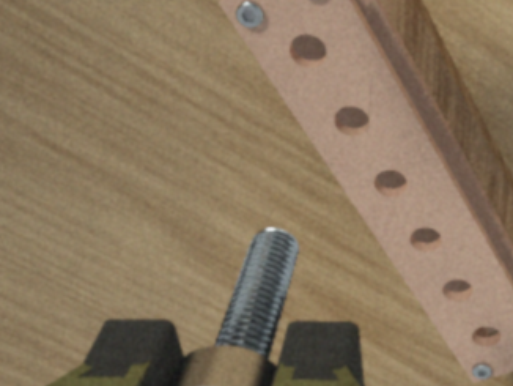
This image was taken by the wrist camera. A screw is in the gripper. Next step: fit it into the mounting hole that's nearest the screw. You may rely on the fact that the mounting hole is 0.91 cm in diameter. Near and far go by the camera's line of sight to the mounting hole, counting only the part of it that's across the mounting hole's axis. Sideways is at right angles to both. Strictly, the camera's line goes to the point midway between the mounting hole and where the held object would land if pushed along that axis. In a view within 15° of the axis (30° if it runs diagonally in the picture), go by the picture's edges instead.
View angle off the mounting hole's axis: 29°
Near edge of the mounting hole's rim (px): (313, 35)
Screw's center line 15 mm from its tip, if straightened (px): (254, 311)
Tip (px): (275, 244)
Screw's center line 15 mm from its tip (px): (254, 311)

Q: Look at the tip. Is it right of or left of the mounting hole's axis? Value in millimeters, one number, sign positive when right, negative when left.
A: 6.5

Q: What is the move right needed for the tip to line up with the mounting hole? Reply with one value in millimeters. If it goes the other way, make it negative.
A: -6.5
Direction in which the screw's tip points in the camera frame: [0.02, -0.56, 0.83]
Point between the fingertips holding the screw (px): (240, 360)
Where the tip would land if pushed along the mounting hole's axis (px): (336, 52)
